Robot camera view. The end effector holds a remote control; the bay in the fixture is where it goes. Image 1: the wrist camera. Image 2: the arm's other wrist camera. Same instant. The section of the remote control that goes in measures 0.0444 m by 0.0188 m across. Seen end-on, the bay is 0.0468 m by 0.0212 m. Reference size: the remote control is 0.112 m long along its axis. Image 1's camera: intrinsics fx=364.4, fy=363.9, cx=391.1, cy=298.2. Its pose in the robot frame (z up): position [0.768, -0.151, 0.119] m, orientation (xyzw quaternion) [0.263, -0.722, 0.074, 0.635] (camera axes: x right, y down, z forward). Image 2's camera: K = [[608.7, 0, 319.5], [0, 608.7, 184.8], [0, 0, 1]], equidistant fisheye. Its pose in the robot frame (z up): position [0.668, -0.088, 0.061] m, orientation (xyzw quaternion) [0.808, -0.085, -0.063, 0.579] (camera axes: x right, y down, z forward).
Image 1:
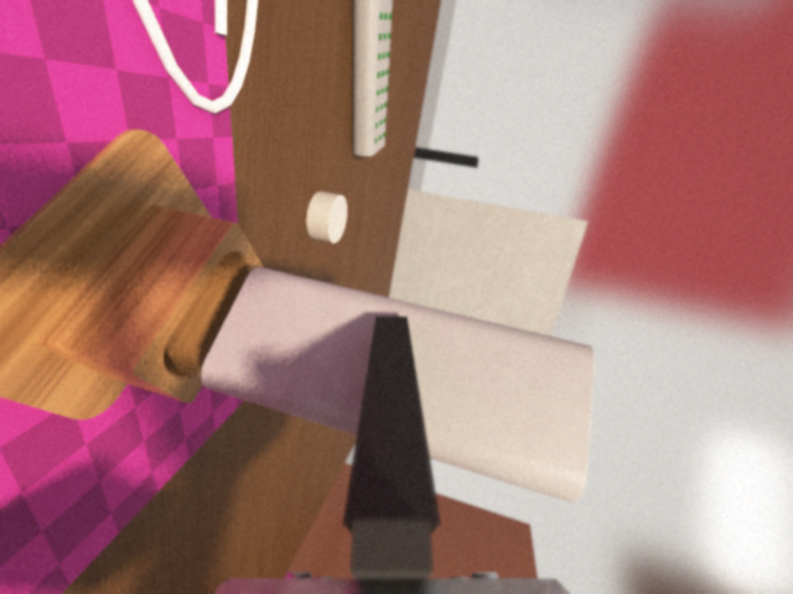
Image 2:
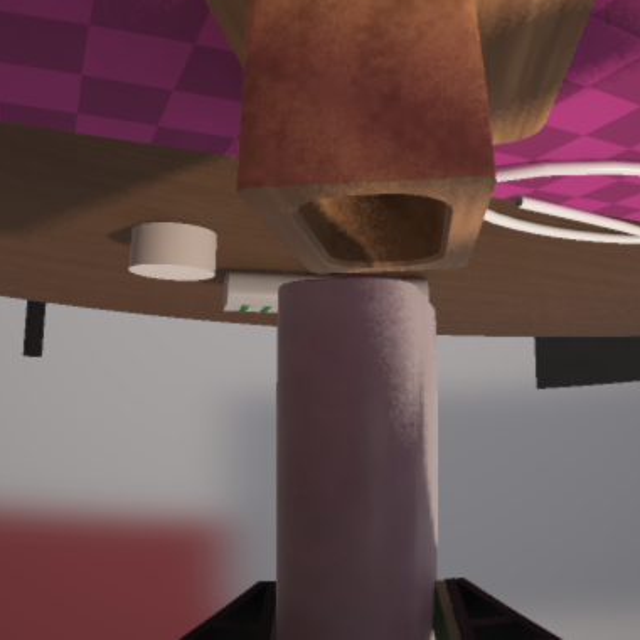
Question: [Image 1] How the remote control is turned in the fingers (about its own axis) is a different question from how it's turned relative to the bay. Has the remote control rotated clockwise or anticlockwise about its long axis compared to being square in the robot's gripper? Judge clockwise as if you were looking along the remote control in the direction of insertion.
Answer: Anticlockwise

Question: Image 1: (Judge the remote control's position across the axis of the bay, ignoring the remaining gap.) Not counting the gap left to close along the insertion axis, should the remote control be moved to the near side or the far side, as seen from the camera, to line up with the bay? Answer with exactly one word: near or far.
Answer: near

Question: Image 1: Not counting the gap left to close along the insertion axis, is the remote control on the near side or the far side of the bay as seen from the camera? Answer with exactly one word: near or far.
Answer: far

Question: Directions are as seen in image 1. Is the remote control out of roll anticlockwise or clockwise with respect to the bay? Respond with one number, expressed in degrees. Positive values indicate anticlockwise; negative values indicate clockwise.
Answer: 7

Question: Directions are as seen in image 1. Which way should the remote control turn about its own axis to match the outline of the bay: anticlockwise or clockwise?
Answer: Clockwise

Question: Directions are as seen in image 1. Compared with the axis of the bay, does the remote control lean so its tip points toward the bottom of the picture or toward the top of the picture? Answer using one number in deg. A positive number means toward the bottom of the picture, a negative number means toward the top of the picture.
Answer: 0

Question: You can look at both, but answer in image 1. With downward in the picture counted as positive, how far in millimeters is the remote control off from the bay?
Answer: +2.3 mm

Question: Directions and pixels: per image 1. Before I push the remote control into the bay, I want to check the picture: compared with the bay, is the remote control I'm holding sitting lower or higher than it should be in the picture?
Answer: lower

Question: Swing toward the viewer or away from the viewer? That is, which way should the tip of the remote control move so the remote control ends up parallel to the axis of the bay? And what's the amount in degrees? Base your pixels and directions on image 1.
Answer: 0°

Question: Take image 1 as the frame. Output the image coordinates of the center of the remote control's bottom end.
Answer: (239, 326)

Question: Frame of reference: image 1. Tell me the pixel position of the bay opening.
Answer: (213, 312)

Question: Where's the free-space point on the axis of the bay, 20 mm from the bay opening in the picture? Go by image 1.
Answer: (264, 326)

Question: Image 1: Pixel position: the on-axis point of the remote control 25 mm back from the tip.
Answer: (305, 344)

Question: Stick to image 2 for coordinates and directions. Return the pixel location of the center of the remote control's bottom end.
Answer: (367, 301)

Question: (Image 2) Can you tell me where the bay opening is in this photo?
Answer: (379, 239)

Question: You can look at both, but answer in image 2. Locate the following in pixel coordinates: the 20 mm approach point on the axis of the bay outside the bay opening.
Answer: (381, 360)

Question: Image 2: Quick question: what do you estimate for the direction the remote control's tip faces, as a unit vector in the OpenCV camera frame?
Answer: [0.00, -0.95, 0.32]

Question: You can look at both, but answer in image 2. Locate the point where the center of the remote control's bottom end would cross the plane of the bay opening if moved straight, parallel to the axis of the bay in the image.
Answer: (366, 237)

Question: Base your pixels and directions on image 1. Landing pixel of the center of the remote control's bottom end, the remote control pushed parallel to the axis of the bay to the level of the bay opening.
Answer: (213, 319)

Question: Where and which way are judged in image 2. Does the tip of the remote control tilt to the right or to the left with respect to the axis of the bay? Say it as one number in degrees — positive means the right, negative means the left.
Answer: 0

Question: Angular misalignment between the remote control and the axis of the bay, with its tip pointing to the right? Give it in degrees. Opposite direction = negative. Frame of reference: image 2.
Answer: 0

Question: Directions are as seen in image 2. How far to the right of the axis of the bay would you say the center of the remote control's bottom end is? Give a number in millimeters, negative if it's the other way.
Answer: -2.0

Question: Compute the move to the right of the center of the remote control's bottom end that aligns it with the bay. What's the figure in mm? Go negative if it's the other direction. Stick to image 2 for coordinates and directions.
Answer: 2.0
